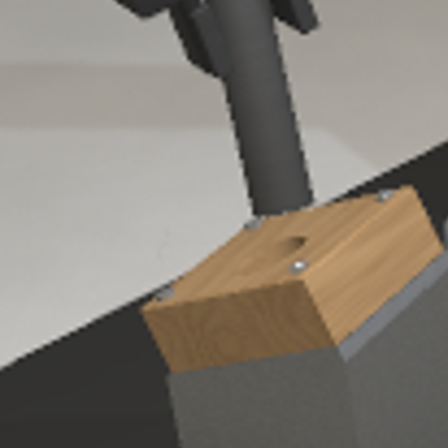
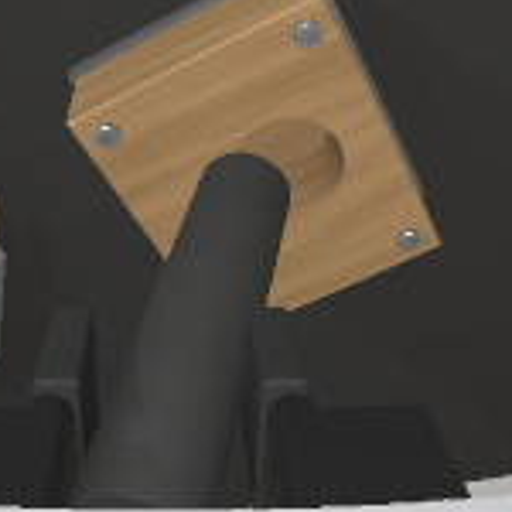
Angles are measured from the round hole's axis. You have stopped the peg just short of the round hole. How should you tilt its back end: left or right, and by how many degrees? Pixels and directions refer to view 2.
Right, 14°

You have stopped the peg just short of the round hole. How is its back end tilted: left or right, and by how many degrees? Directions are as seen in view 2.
Left, 14°

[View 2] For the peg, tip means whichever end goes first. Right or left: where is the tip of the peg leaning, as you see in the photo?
right

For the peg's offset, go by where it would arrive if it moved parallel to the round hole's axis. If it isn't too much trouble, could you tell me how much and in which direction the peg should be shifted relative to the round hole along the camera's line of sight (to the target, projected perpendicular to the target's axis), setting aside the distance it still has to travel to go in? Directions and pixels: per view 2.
2.3 mm away from the camera

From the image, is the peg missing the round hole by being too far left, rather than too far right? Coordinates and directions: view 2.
Yes
